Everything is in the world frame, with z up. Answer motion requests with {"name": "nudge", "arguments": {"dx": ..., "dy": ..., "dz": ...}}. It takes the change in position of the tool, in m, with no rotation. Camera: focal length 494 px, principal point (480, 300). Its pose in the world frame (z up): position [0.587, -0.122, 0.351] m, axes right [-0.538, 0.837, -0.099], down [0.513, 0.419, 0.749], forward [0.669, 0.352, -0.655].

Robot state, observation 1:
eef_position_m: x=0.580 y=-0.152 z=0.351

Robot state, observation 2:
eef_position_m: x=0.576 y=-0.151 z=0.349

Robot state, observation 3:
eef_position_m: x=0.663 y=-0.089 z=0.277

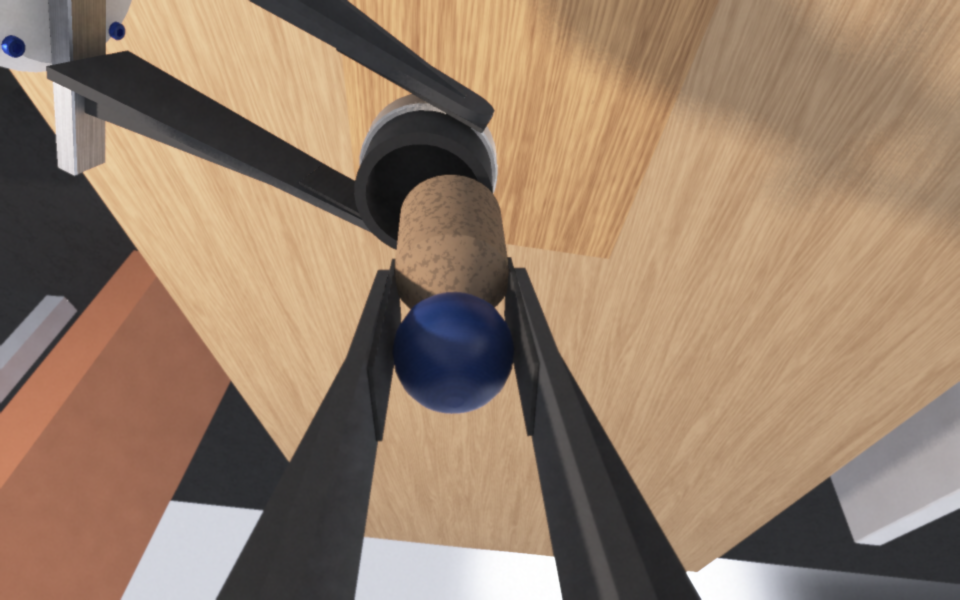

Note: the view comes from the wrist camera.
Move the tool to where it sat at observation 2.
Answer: {"name": "nudge", "arguments": {"dx": -0.087, "dy": -0.062, "dz": 0.072}}

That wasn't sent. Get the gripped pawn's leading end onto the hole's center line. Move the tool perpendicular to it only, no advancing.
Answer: {"name": "nudge", "arguments": {"dx": 0.000, "dy": -0.008, "dz": 0.000}}
